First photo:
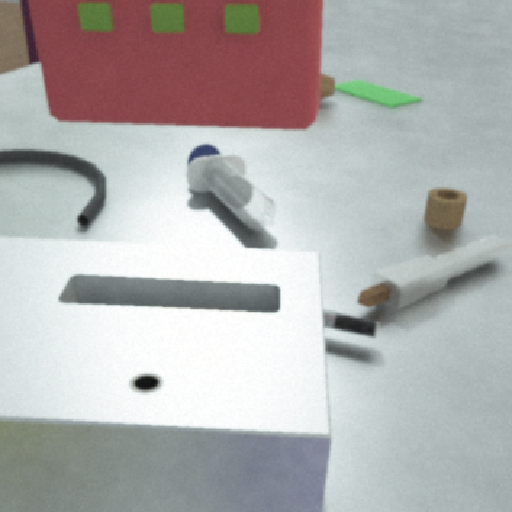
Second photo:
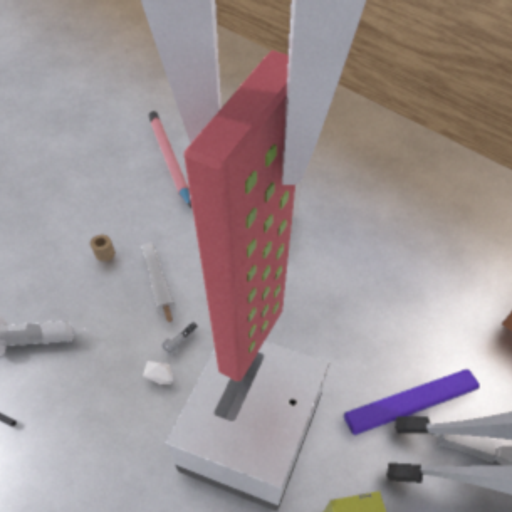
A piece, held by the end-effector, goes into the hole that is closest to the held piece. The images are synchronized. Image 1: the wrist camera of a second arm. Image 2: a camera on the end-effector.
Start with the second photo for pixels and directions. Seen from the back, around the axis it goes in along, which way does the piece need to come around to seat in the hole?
Counterclockwise
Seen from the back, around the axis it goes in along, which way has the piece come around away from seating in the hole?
Clockwise
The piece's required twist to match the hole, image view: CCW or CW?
CCW
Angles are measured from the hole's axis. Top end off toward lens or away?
toward
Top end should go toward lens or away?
away
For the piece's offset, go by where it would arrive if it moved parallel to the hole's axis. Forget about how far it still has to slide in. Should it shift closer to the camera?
Yes
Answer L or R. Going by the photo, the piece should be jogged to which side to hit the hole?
L
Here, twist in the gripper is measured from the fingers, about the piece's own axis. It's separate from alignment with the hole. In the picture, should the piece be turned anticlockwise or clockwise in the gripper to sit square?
anticlockwise
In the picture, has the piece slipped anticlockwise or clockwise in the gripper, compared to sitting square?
clockwise
